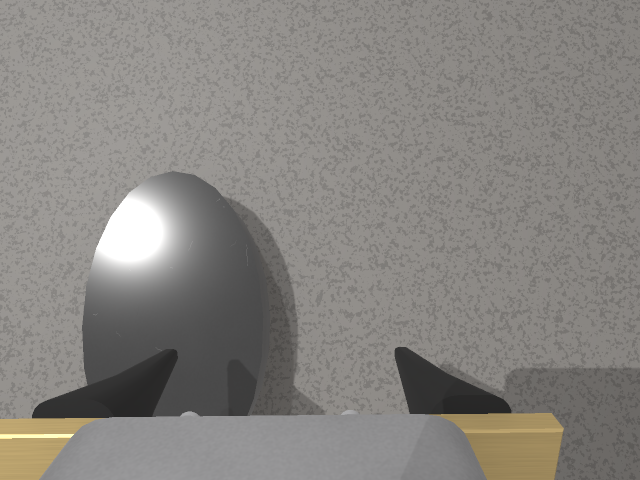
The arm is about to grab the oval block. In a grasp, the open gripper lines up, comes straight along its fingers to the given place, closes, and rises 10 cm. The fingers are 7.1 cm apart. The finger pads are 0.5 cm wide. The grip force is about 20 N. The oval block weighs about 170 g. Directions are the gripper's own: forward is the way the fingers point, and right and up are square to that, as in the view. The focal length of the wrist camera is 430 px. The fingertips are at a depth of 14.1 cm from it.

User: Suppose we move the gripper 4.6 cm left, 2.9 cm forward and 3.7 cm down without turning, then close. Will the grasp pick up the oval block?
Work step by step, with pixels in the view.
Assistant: Open fingertips: (96, 396) and (267, 395)
Their height above the table: 1.5 cm
Way in: clear.
The fingers overlap it by 1.4 cm from their tips.
Width at the pads: 6.2 cm
Once gripped, the pads press on it about 20° from head-on.
Weight: about 170 g
Center of mass: (183, 320)
The pads can hold that.
Answer: Yes

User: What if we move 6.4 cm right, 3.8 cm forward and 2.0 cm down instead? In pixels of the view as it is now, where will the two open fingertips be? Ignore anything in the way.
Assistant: (360, 347) and (526, 346)

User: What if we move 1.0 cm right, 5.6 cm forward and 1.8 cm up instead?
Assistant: (235, 249) and (396, 248)

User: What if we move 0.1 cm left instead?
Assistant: (173, 354) and (390, 352)
